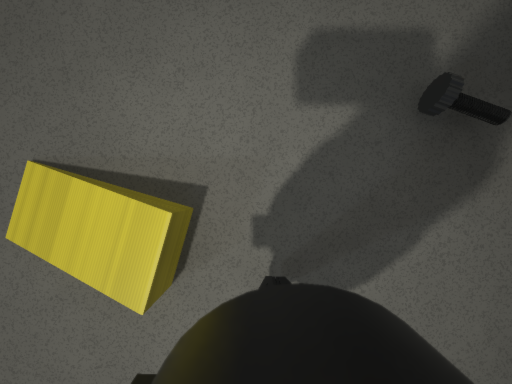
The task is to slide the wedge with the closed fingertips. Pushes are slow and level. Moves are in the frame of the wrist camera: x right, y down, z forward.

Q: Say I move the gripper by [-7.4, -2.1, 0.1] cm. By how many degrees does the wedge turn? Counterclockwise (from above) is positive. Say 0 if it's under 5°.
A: 0
